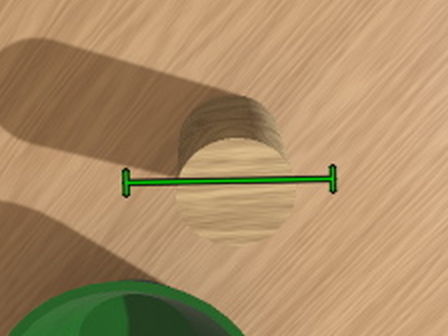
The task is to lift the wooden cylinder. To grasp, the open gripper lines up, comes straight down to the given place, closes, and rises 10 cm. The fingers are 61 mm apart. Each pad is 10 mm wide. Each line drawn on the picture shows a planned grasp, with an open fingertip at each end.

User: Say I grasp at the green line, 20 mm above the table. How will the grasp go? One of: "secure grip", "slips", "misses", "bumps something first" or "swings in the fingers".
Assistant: secure grip
